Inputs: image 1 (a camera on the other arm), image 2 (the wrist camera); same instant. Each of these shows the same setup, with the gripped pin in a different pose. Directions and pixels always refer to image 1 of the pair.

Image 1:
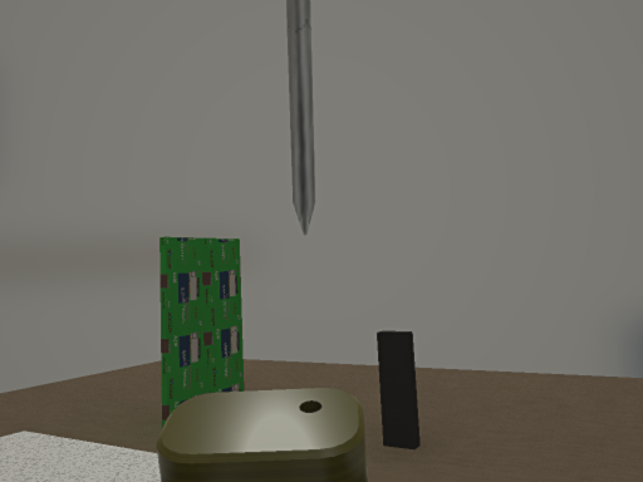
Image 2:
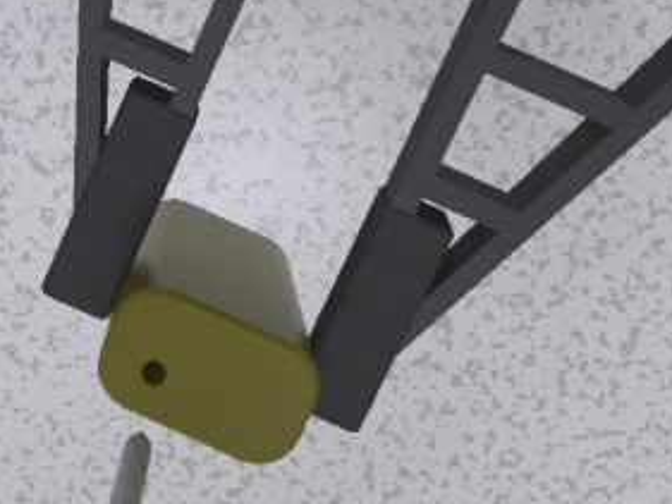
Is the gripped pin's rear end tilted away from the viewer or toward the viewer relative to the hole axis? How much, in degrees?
2° toward
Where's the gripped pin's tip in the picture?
(305, 234)

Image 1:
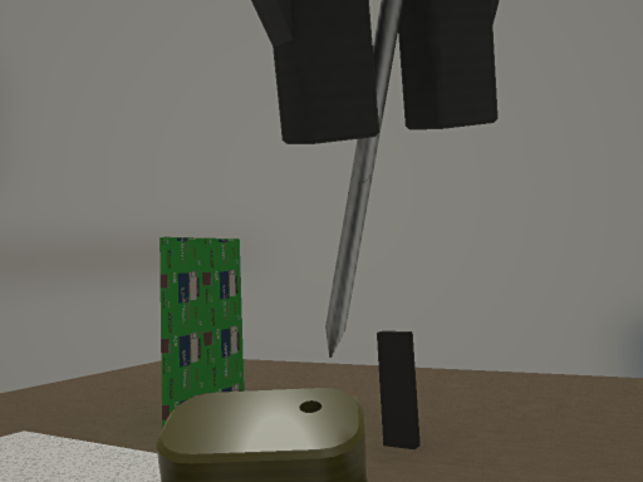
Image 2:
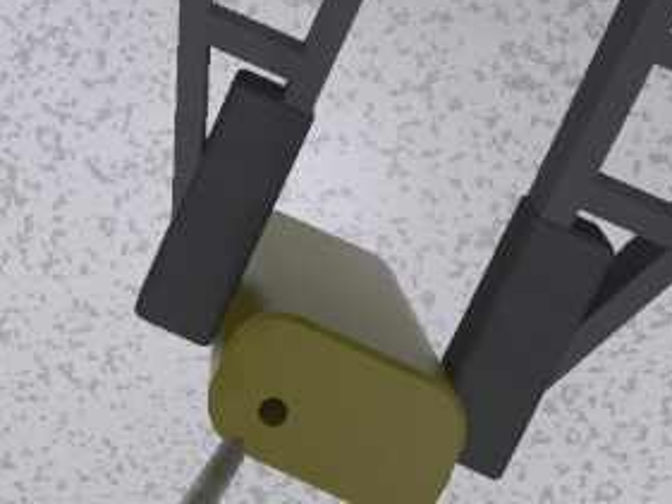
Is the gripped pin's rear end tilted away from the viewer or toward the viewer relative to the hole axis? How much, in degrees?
2° away
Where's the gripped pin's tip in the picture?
(330, 357)

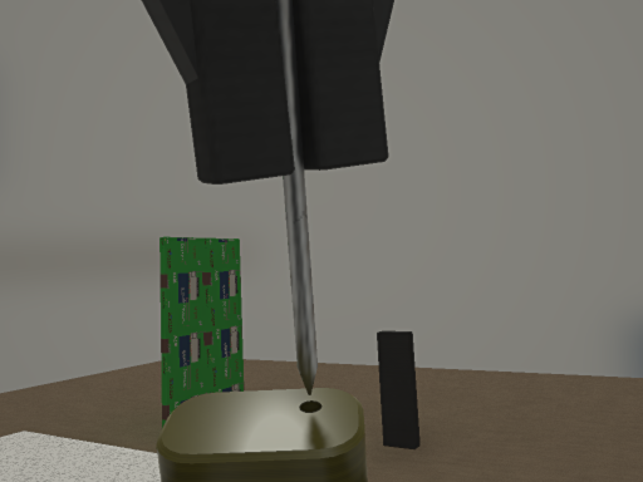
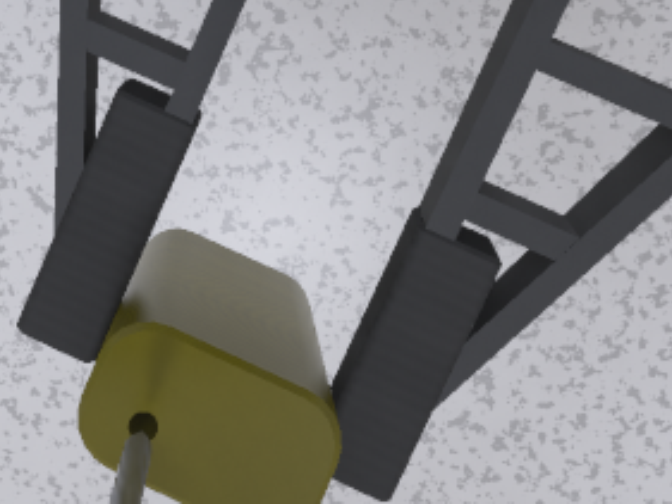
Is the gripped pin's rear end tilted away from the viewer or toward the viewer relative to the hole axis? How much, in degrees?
0°
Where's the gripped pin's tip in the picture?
(309, 394)

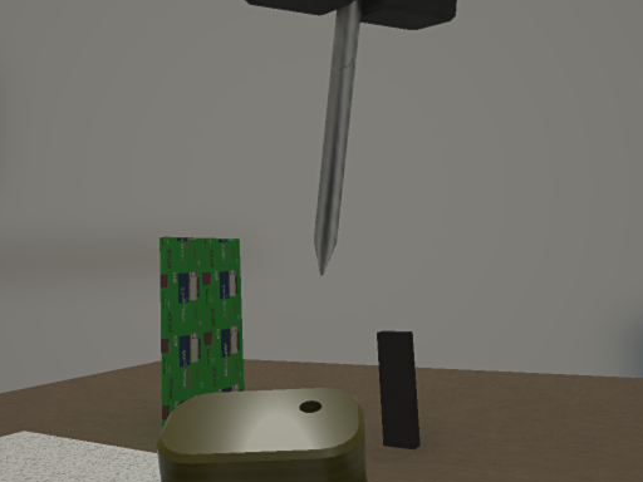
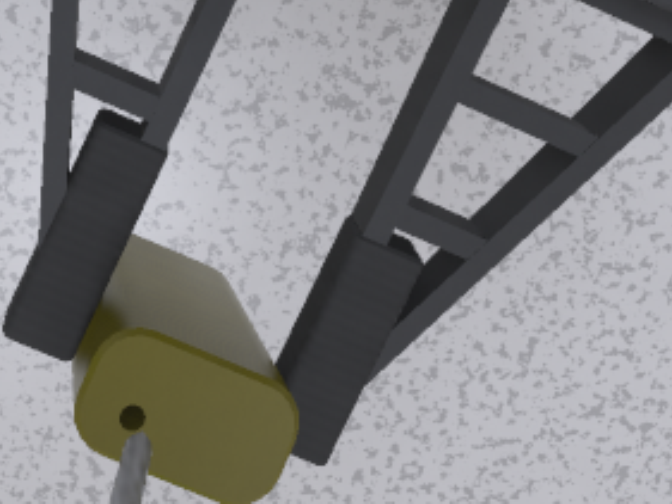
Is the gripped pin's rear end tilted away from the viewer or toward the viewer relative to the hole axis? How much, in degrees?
1° away
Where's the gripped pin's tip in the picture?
(321, 275)

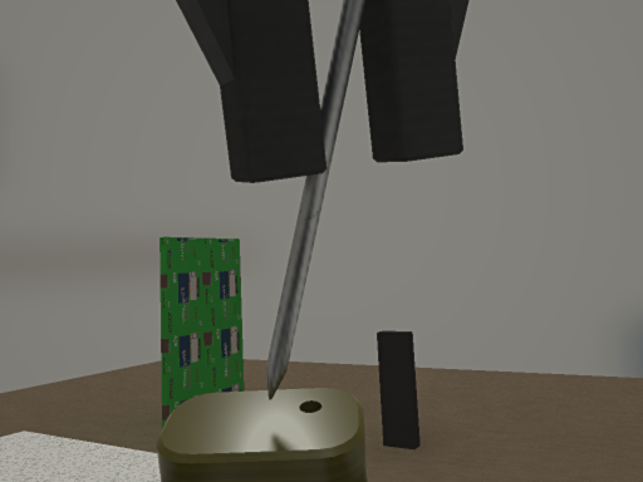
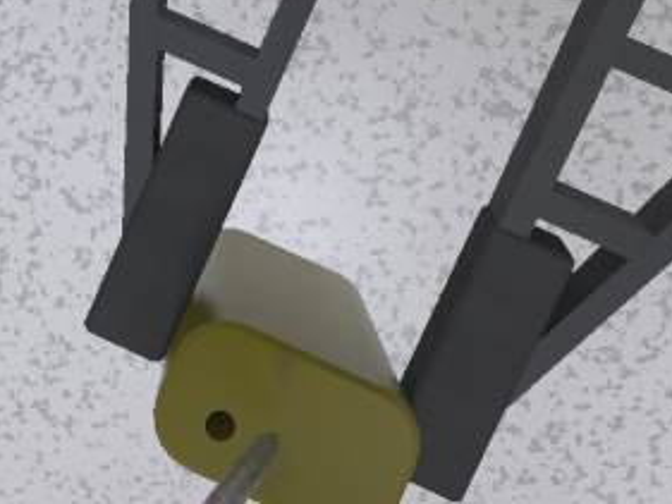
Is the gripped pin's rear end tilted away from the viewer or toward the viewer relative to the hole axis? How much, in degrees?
6° away
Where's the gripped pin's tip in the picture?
(270, 399)
